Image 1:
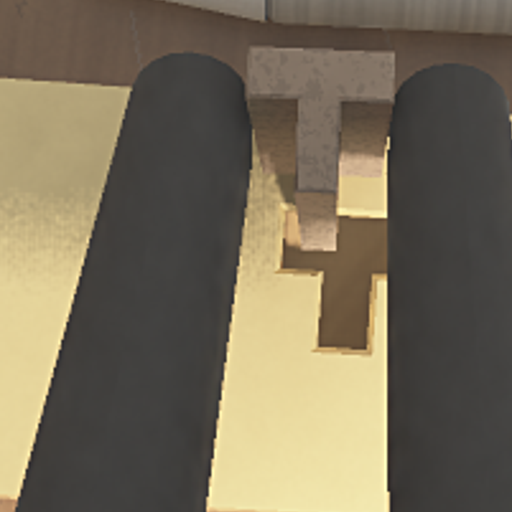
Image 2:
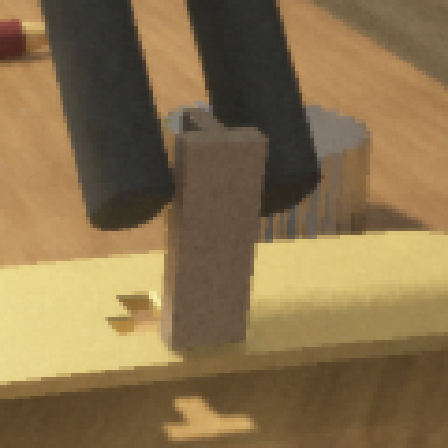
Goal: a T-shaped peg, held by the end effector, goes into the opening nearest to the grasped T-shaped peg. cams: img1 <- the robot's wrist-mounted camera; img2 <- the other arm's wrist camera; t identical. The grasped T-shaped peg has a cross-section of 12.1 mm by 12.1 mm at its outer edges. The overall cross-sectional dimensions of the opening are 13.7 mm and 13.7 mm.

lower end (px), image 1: (321, 192)
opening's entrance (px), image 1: (346, 281)
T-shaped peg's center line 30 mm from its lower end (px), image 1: (318, 126)
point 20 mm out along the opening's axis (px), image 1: (348, 275)
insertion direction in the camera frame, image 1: [-0.06, 0.11, 0.99]
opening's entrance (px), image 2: (149, 312)
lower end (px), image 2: (191, 327)
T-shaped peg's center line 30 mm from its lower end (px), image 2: (209, 140)
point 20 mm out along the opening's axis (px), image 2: (154, 186)
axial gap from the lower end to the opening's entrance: 0.07 cm
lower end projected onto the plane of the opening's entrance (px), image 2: (191, 332)
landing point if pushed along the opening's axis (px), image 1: (321, 192)
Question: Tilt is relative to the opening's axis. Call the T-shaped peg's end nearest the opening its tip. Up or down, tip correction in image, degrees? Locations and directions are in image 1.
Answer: Up 6°
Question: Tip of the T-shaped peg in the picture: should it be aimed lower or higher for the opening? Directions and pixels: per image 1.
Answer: higher
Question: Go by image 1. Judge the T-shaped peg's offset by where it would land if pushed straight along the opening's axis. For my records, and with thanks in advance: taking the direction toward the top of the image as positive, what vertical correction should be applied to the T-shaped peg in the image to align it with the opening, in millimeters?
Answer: -9.1 mm
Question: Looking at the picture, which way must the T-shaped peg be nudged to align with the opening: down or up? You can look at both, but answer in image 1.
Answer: Down
